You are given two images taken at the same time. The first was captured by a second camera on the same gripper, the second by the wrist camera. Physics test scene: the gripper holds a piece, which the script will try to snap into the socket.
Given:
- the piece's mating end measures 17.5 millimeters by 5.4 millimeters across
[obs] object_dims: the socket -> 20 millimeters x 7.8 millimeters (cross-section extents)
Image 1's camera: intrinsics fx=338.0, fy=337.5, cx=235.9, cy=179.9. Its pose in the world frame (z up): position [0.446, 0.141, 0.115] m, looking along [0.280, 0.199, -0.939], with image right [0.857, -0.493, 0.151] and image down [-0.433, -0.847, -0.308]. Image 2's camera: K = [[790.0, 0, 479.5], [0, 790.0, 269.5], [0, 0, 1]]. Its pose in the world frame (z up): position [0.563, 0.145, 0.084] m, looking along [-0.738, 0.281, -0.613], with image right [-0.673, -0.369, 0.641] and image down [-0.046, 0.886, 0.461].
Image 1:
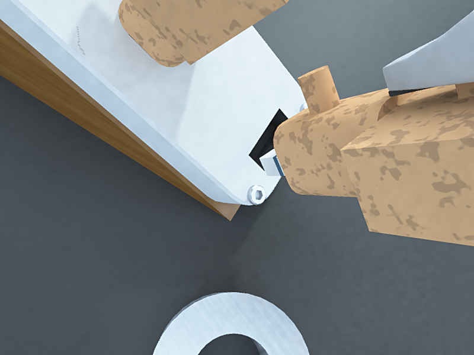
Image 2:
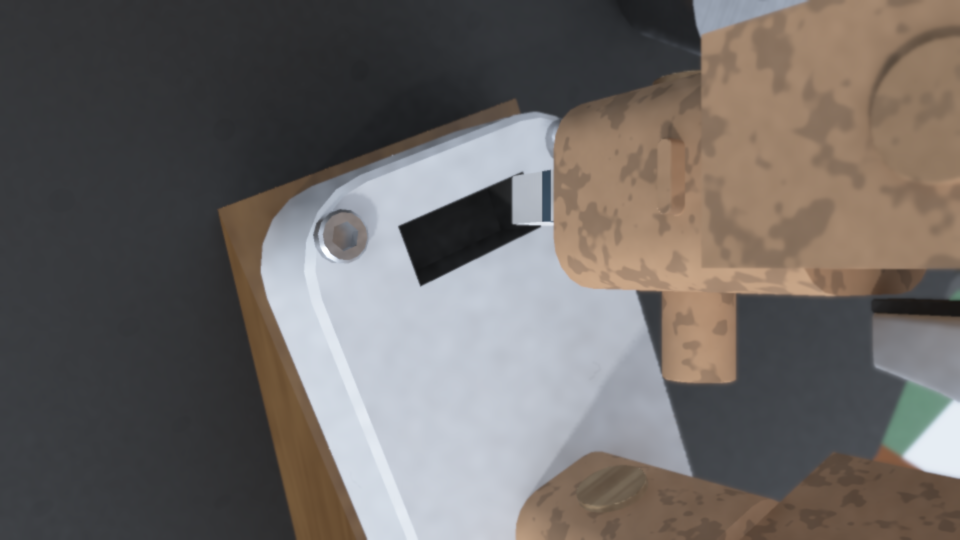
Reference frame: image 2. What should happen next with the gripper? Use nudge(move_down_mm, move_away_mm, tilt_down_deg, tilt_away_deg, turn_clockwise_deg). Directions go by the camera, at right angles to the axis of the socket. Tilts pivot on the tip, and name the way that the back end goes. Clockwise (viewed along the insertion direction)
nudge(1.6, -6.8, 0, 0, -23)
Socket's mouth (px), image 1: (272, 139)
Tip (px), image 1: (283, 152)
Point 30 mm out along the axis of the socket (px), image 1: (351, 126)
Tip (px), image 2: (568, 204)
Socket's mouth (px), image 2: (473, 226)
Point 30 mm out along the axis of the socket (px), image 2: (649, 211)
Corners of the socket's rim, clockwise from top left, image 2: (397, 226), (523, 171), (541, 227), (420, 286)
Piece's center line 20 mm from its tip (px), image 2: (701, 190)
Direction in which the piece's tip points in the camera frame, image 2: [-0.55, 0.00, 0.83]
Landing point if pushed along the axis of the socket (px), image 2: (516, 209)
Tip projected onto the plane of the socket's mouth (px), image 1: (260, 155)
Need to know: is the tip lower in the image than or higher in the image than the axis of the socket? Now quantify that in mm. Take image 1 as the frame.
5 mm lower
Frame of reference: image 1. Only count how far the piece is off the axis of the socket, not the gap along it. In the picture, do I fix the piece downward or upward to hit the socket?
Fix it upward in the picture.
